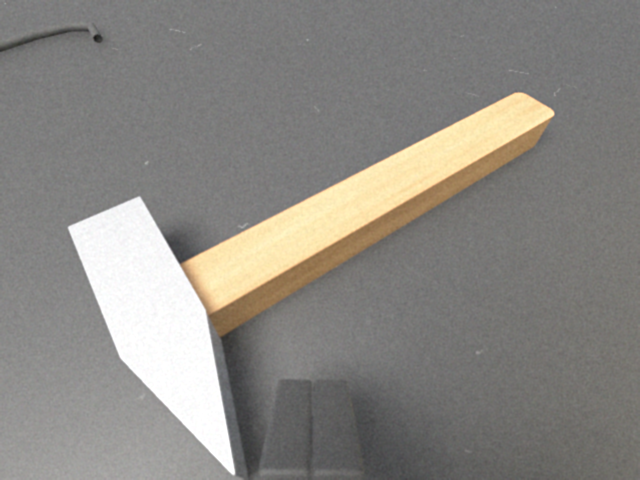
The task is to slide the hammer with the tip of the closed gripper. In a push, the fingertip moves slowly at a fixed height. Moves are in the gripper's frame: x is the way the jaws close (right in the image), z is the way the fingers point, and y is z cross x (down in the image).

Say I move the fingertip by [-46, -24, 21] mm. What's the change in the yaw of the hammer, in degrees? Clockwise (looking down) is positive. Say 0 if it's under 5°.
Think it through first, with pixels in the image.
The push goes from [312, 404] to [176, 298].
In the image, it goes mostly left.
The center of mass is at [191, 293]. Projected to the push's height, it's at [186, 283].
The push's line passes below the center of mass.
Pushing left, below the center of mass, turns it clockwise.
Answer: 23

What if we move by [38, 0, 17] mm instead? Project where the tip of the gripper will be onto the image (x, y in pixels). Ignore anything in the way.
[428, 378]

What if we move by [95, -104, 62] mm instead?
[540, 97]

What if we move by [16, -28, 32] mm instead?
[359, 283]

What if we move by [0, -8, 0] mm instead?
[313, 376]

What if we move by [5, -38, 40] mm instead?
[329, 252]
